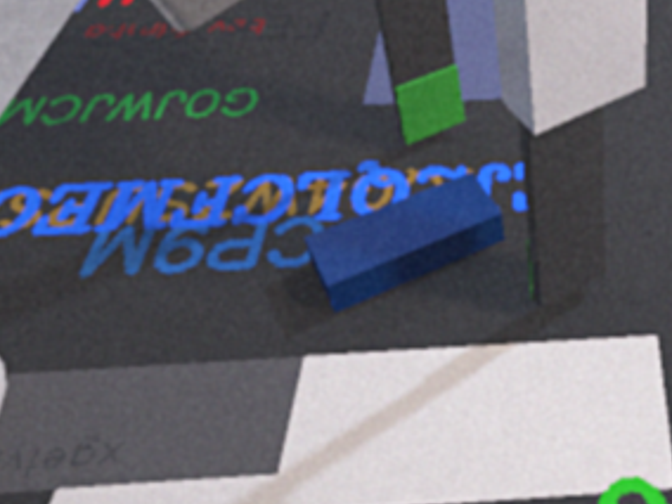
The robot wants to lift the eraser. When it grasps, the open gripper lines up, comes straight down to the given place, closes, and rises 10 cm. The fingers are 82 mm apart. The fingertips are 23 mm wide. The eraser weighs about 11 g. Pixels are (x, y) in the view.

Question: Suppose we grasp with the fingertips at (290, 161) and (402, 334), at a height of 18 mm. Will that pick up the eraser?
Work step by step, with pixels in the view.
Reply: Way in: clear.
Between the pads: nothing. They close 6 mm short of it.
Answer: No.
